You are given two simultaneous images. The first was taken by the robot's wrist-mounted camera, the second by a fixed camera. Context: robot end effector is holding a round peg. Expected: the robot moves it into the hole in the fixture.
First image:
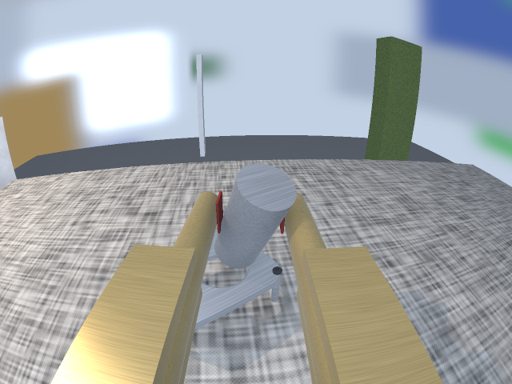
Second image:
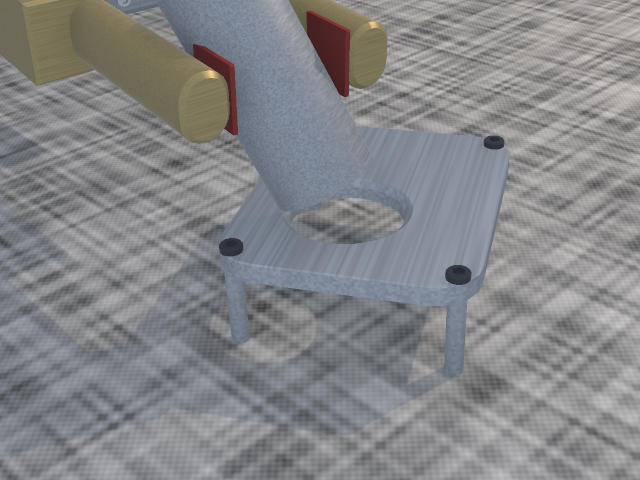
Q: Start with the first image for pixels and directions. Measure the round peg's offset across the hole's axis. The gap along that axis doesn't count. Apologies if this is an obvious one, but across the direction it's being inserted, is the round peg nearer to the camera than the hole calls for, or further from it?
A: further
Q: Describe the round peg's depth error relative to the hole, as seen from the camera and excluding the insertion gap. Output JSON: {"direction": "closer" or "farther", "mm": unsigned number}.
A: {"direction": "farther", "mm": 2.3}
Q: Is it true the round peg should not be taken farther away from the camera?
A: Yes
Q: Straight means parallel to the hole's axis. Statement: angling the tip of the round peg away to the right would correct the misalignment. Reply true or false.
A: true
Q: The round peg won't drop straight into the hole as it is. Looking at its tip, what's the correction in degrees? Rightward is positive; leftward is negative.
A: +13°
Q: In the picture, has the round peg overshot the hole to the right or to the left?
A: It has overshot to the right.
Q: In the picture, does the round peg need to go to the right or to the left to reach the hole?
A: It needs to go to the left.
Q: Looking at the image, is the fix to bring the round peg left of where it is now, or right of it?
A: The fix is to bring it left.
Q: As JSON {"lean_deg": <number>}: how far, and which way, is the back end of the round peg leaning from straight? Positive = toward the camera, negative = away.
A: {"lean_deg": 24}
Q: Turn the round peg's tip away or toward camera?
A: toward
